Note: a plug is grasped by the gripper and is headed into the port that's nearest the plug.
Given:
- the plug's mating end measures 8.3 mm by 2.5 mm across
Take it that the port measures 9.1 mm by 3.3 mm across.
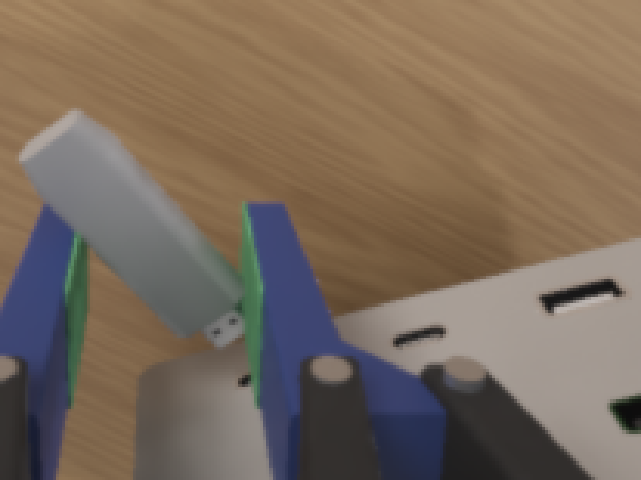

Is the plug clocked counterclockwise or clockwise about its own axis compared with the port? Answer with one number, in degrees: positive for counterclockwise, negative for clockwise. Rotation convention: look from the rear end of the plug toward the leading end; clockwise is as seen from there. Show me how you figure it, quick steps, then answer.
Across its leading end, its midline runs from (216, 346) to (254, 322)
Matched to the port, that would run from (216, 346) to (255, 322)
So it's rolled about 1° counterclockwise
Answer: 1

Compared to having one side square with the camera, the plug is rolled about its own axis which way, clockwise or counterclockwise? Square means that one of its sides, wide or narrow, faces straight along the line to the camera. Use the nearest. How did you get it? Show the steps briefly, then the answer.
Across its leading end, its midline runs from (216, 346) to (254, 322)
Square to the camera, that would run from (218, 351) to (252, 317)
So it's rolled about 22° clockwise
Answer: clockwise

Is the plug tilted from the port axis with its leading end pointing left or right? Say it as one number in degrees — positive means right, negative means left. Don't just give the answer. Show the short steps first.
Leading end at (235, 334)
30 mm back along its center line: (125, 217)
If it were straight, that would be at (184, 183)
The difference has a component of 66.3 px left
At about 6.26 px/mm, that's 66.3 / 6.26 = 10.6 mm
Its rear end leans asin(10.6 / 30) = 21° that way, so its leading end points right
Answer: 21
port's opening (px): (263, 376)
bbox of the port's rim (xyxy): [238, 366, 288, 387]
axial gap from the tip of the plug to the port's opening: 9.6 mm
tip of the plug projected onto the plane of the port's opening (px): (250, 378)
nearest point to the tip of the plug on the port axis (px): (248, 332)
